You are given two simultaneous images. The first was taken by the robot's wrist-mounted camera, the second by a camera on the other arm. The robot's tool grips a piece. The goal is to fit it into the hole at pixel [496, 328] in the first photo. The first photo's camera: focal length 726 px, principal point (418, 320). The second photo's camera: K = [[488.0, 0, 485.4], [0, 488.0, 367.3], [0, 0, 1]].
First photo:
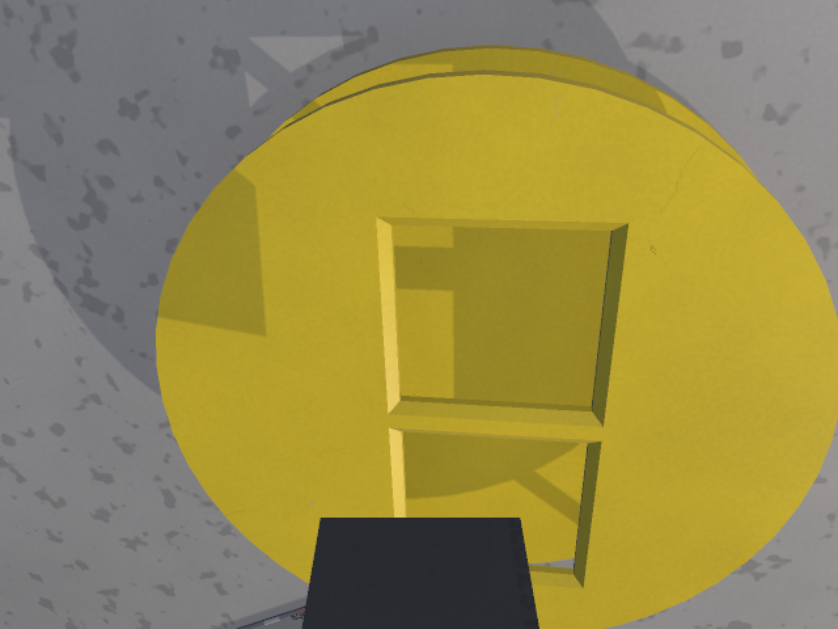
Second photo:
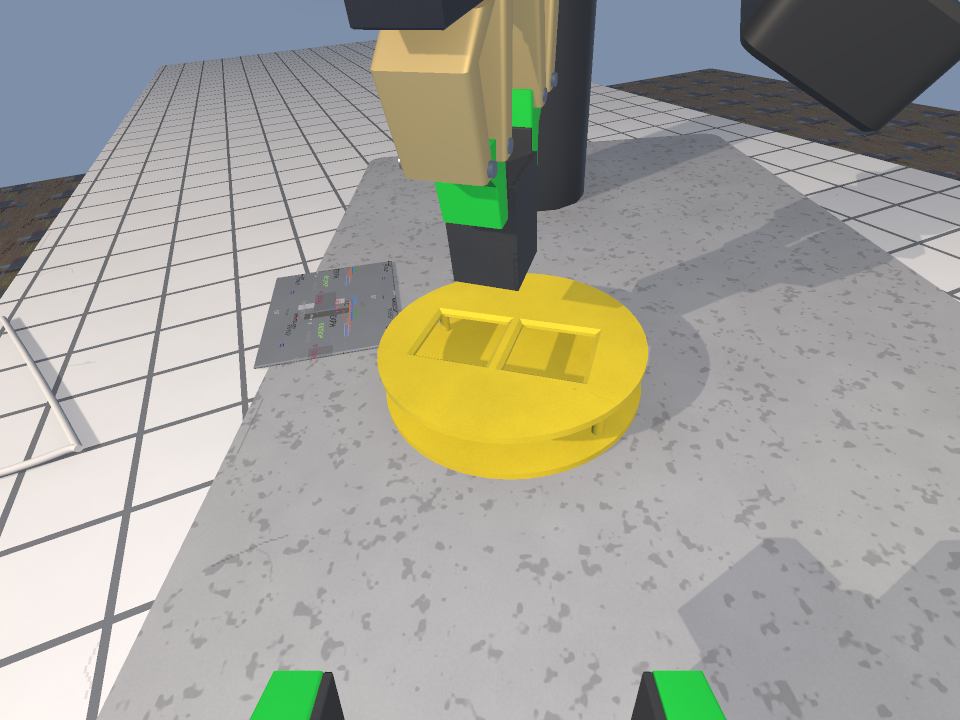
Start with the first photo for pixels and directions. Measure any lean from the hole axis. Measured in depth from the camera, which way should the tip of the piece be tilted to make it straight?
Toward the camera

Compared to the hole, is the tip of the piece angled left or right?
Left.

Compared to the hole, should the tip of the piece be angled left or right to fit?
Right.

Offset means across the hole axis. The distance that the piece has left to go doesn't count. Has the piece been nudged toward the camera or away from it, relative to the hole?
Away from it

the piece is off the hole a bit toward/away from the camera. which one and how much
away, 26 mm

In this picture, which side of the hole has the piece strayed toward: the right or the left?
It has strayed toward the left.
